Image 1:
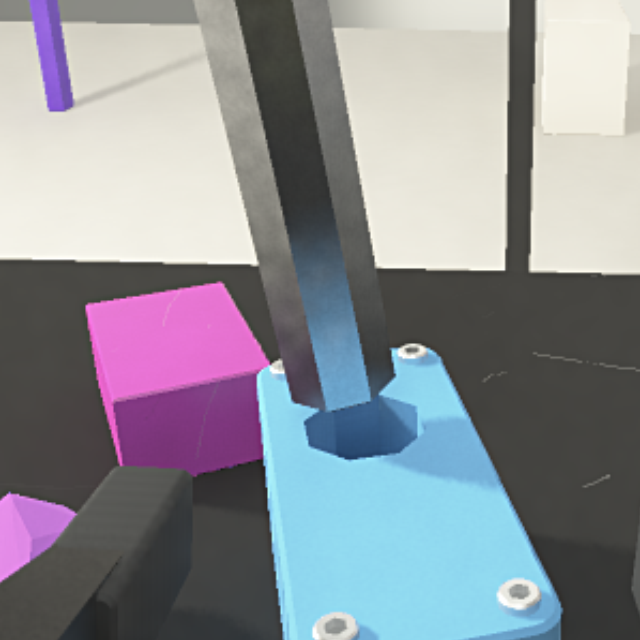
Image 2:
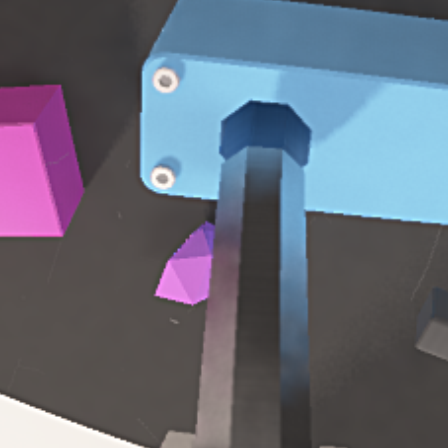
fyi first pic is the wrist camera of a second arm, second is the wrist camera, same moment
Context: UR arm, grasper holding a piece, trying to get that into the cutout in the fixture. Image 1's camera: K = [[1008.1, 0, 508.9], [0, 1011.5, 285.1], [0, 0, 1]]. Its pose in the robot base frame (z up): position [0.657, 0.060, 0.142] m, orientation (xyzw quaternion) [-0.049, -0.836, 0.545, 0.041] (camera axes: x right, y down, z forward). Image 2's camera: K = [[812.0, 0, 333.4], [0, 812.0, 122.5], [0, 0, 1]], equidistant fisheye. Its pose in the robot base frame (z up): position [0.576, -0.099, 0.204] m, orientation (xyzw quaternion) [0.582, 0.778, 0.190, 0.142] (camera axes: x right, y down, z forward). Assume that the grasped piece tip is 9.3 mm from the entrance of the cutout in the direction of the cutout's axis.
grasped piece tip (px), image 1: [341, 380]
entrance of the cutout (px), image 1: [364, 425]
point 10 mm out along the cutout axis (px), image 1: [362, 373]
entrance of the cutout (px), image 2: [265, 142]
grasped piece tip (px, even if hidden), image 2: [261, 178]
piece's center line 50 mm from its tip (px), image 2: [254, 371]
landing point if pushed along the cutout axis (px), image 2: [265, 156]
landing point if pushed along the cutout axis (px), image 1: [344, 429]
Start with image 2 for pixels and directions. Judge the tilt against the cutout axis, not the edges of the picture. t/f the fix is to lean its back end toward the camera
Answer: true
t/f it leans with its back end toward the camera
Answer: false
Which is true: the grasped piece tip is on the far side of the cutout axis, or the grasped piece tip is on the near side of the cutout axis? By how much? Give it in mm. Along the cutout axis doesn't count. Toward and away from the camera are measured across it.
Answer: far side, 3.4 mm
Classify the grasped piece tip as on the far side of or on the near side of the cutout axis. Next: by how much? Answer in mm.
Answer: far side, 3.4 mm
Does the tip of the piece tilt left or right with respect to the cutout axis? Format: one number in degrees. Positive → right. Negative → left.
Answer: -3.7
